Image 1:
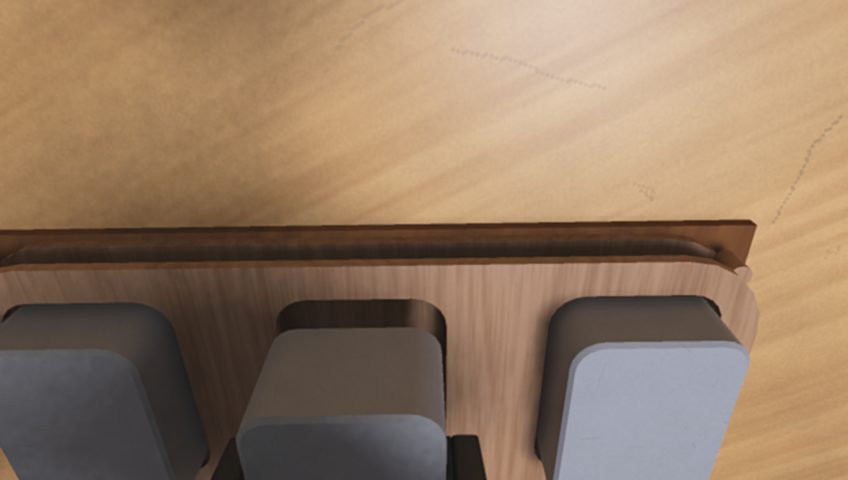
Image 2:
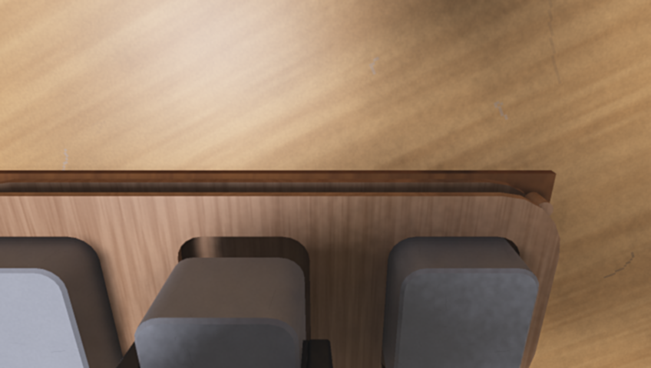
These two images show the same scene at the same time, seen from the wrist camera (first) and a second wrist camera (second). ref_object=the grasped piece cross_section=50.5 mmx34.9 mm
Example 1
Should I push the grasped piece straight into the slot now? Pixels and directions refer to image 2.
Yes. It's lined up and straight, so slide it straight in.
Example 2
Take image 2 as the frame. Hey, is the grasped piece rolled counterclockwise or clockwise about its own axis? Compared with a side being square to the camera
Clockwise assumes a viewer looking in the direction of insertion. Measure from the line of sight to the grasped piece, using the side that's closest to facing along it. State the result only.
counterclockwise
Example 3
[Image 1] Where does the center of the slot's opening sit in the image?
(366, 392)
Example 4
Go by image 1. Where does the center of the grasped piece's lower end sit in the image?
(362, 417)
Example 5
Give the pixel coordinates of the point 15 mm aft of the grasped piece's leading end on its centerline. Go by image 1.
(355, 475)
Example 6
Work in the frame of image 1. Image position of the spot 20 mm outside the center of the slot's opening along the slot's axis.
(357, 464)
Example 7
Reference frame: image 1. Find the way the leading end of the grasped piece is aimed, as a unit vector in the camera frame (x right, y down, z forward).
[-0.01, -0.46, 0.89]
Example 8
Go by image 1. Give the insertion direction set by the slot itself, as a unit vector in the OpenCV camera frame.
[0.00, -0.47, 0.88]
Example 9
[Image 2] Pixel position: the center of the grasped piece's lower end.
(244, 332)
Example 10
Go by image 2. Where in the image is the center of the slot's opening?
(248, 313)
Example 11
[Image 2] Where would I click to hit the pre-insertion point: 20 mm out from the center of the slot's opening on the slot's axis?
(234, 366)
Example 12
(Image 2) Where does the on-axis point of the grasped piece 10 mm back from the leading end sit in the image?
(237, 359)
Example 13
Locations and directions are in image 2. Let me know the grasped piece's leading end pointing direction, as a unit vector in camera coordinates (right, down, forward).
[0.00, -0.38, 0.93]
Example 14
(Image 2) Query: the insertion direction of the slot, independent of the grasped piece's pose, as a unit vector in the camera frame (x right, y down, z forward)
[0.00, -0.37, 0.93]
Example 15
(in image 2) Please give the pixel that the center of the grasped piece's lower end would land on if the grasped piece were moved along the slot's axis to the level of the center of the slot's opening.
(249, 314)
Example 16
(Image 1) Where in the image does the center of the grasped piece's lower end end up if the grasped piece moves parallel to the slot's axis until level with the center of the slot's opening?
(366, 392)
